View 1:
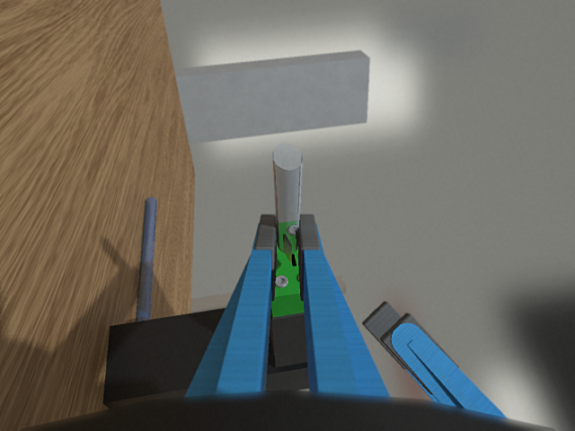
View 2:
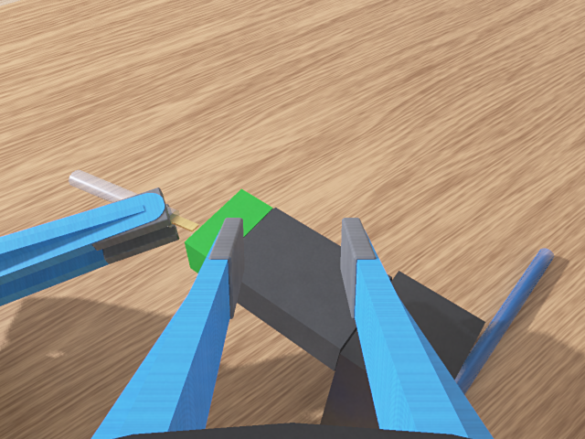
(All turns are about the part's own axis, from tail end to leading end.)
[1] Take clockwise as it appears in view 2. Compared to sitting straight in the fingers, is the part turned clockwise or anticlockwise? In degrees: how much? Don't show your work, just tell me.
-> 27° clockwise
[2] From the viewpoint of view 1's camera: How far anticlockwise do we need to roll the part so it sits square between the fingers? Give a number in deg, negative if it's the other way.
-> -27
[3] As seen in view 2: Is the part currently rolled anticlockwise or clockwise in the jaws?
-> Clockwise
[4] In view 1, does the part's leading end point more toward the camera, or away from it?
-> Away
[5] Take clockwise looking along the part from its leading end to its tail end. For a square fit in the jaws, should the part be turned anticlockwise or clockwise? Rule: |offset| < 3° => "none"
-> Anticlockwise
